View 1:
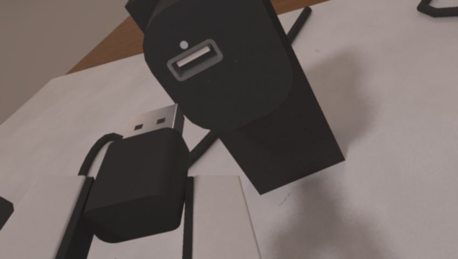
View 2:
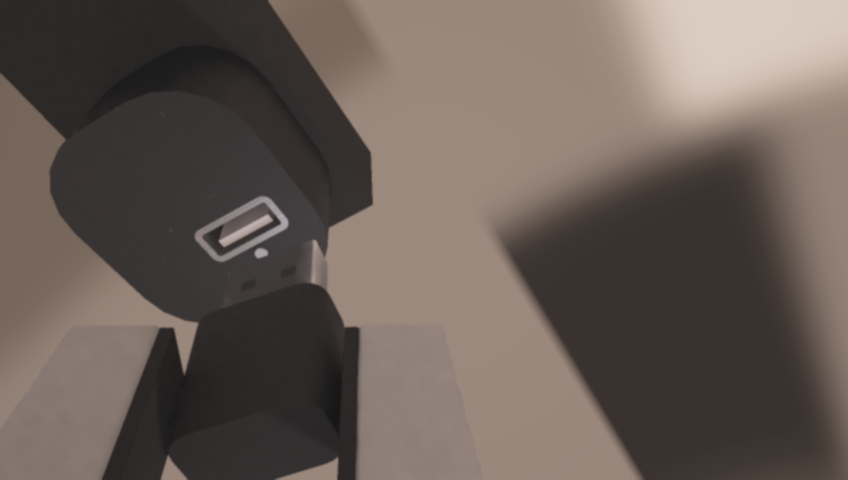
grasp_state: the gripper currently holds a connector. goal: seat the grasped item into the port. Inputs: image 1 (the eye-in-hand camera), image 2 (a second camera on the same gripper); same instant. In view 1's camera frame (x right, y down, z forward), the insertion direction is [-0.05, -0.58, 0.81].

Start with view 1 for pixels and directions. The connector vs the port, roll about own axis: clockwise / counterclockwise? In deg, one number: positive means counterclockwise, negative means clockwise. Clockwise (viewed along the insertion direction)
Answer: -11
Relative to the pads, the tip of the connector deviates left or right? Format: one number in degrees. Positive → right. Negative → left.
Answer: 3
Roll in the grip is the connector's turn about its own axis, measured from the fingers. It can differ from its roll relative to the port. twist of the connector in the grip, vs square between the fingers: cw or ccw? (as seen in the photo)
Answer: ccw
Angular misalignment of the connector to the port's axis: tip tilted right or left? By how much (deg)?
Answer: 1° right
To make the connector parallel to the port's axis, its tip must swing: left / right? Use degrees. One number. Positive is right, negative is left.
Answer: -1
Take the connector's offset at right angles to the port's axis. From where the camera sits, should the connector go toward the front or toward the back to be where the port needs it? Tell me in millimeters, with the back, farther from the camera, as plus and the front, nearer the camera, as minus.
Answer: -7 mm
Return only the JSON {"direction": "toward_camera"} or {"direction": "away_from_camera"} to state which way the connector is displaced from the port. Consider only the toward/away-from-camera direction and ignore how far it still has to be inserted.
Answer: {"direction": "away_from_camera"}
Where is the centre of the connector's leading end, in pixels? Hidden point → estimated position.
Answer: [157, 117]
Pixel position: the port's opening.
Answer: [194, 60]
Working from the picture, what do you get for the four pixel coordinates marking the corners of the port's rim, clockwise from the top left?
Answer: [170, 64], [210, 42], [219, 57], [180, 78]
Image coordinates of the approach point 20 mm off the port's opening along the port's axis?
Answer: [192, 99]
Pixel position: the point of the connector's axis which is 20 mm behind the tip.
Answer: [142, 177]
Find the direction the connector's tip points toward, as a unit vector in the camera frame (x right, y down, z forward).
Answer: [-0.02, -0.60, 0.80]
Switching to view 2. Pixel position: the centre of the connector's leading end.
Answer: [279, 265]
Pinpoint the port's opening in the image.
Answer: [241, 229]
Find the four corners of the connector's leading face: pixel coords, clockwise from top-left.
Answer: [229, 266], [315, 238], [328, 264], [245, 291]
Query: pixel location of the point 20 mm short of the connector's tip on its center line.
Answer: [266, 373]
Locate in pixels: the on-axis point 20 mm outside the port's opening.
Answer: [220, 311]
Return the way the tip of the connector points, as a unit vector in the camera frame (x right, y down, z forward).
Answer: [-0.11, -0.55, 0.83]
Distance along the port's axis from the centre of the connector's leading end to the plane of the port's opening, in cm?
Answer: 1.8 cm
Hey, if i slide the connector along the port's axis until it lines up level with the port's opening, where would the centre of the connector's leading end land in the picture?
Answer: [290, 196]
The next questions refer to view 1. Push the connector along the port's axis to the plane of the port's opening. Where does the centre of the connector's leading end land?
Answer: [165, 80]
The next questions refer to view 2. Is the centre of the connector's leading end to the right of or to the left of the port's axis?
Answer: Right
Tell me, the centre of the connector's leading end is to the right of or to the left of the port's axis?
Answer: Right
